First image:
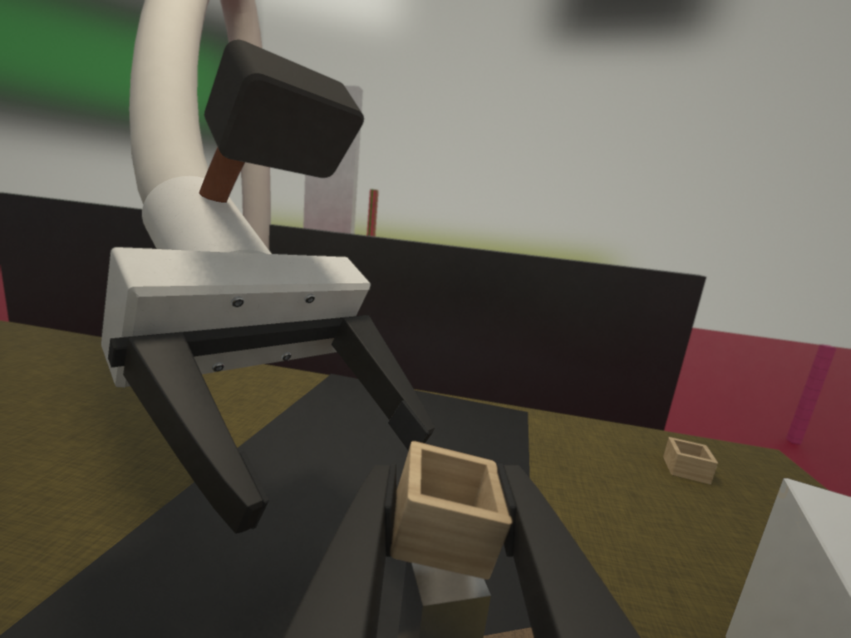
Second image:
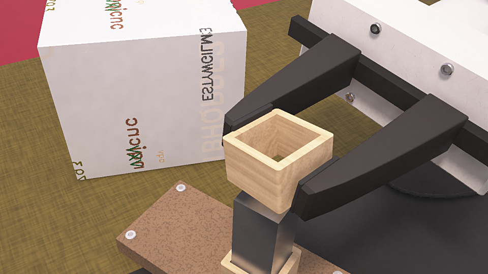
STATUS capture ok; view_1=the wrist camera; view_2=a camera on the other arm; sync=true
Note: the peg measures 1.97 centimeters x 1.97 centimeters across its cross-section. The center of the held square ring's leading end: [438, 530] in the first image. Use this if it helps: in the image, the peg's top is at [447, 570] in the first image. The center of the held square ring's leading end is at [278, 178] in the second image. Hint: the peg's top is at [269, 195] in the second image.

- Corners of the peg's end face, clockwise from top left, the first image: [407, 548], [467, 541], [491, 595], [423, 605]
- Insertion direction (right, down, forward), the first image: [-0.10, 0.96, 0.25]
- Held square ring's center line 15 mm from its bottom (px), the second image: [277, 143]
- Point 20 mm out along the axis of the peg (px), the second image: [273, 157]
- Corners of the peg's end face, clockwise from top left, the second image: [260, 169], [303, 190], [278, 223], [233, 199]
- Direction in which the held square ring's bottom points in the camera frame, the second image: [0.07, 0.83, 0.55]
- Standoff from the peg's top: 1.3 cm
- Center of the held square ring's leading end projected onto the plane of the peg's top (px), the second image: [275, 201]
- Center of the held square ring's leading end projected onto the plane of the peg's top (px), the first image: [433, 567]
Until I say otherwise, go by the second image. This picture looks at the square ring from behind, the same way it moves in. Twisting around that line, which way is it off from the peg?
Clockwise.
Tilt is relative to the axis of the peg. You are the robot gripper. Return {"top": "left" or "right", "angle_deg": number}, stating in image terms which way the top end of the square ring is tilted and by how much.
{"top": "left", "angle_deg": 7}
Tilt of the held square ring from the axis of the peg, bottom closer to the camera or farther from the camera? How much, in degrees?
Closer, 6°
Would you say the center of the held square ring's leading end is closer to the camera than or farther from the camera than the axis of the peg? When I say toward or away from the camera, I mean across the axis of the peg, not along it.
Closer
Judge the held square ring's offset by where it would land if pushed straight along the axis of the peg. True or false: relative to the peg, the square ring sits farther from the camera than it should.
False
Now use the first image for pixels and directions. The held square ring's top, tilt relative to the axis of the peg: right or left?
Right
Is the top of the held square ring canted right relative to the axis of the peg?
Yes
